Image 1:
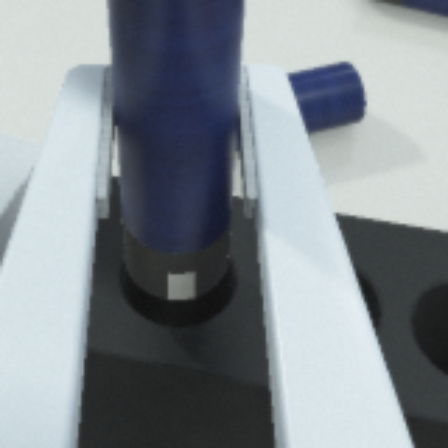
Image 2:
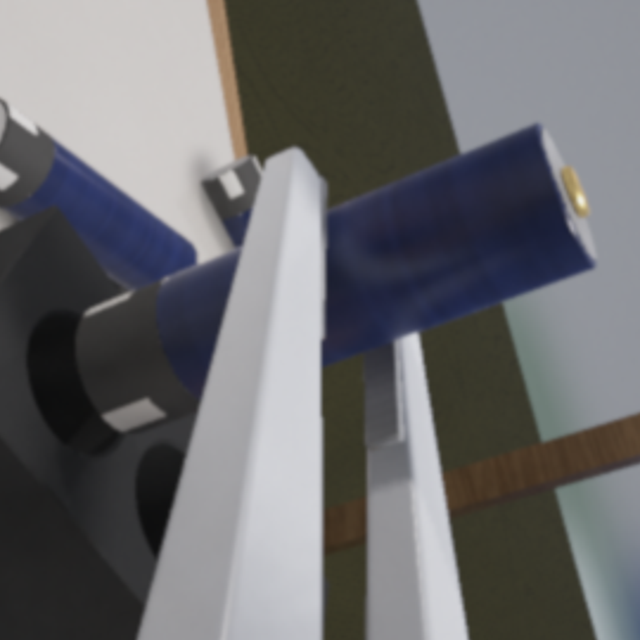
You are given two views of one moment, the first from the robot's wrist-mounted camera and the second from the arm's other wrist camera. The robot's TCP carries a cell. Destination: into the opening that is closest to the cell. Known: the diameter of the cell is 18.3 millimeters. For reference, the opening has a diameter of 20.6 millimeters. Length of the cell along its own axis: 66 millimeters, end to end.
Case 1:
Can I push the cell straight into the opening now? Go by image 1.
Yes. It's lined up and straight, so push it straight in.
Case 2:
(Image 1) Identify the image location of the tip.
(176, 256)
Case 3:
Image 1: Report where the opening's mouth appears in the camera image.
(178, 276)
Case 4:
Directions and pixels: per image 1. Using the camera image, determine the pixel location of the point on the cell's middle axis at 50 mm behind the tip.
(176, 33)
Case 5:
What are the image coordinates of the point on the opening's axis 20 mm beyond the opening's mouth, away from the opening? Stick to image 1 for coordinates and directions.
(178, 204)
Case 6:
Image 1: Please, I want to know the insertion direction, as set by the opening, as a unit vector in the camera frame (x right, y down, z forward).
[0.00, 0.75, 0.67]
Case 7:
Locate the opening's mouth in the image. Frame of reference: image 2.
(81, 382)
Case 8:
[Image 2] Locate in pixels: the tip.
(117, 370)
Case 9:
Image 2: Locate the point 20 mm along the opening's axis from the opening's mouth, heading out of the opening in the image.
(200, 336)
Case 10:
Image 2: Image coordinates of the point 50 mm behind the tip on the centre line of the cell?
(451, 239)
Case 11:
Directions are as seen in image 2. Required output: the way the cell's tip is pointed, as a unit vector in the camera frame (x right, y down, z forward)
[-0.88, 0.35, 0.31]
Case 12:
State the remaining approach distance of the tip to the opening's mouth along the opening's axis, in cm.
0.7 cm
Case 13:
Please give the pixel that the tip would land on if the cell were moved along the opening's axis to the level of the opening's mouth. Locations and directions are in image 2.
(78, 385)
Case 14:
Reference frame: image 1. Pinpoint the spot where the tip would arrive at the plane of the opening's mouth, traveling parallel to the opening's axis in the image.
(176, 279)
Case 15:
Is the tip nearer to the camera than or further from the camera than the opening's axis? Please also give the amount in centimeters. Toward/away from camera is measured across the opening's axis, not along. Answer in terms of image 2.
Nearer, 0.1 cm
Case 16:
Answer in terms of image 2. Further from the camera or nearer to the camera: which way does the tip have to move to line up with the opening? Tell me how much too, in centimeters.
Further, 0.1 cm
